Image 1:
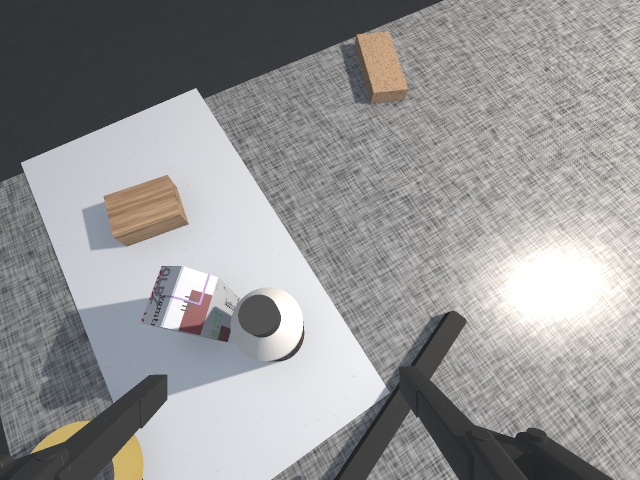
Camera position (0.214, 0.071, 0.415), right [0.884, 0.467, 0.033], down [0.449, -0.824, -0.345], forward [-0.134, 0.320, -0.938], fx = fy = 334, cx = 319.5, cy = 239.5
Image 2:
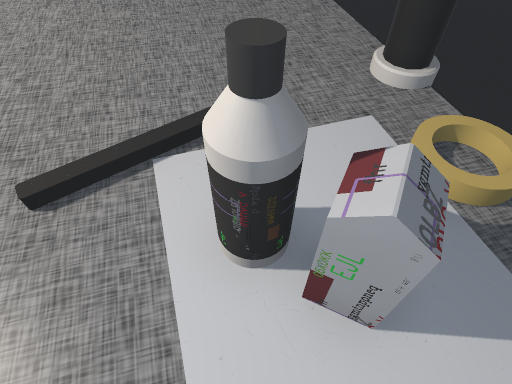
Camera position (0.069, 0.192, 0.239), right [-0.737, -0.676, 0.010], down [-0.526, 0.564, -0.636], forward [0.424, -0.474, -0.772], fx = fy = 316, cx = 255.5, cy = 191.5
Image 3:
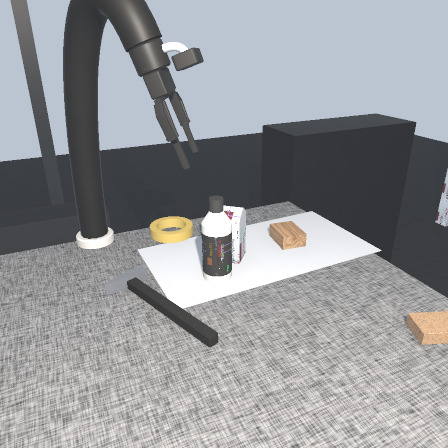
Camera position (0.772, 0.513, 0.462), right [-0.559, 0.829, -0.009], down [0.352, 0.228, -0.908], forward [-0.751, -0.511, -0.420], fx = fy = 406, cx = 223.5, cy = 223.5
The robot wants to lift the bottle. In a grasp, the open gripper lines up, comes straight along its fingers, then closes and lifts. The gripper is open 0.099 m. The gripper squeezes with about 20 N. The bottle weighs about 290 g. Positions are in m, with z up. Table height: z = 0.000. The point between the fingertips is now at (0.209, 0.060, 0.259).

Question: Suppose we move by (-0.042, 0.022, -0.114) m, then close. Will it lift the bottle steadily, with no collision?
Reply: Yes.
